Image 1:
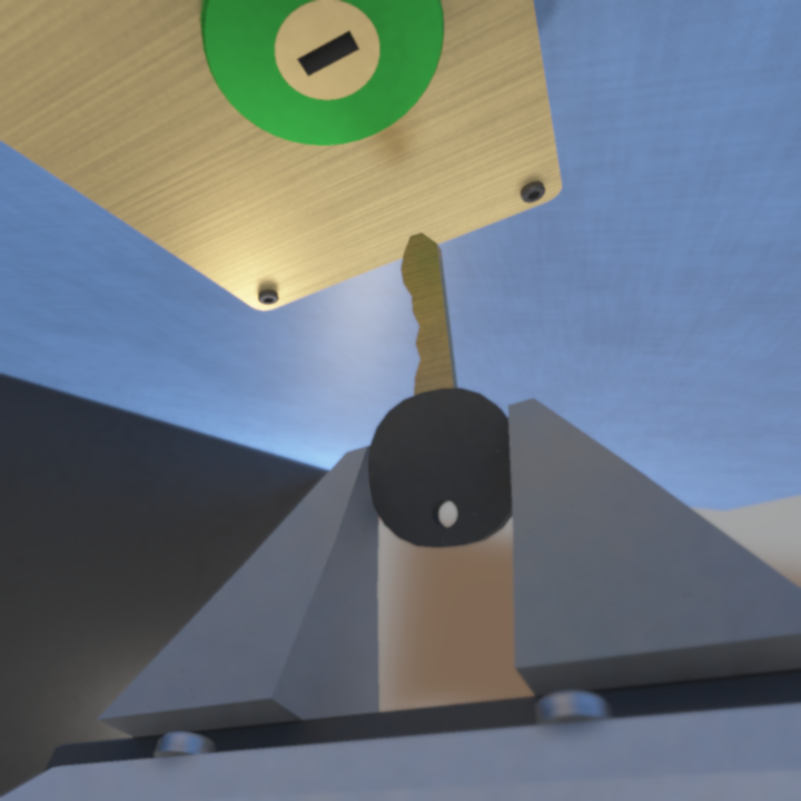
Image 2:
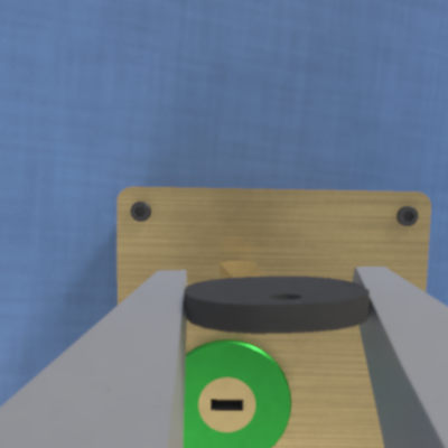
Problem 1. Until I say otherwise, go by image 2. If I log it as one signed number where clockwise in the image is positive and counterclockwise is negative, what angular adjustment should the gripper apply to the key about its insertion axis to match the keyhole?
2°
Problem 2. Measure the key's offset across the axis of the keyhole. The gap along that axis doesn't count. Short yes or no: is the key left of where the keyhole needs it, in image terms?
No
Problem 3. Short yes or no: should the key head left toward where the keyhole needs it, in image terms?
Yes
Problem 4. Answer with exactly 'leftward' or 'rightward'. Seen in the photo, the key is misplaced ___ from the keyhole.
rightward
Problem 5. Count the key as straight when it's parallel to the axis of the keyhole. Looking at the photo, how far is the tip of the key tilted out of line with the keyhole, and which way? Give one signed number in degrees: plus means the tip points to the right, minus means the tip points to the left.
-6°
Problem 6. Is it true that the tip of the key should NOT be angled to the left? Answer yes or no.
yes
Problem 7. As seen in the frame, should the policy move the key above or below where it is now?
Below
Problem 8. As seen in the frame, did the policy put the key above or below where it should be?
Above
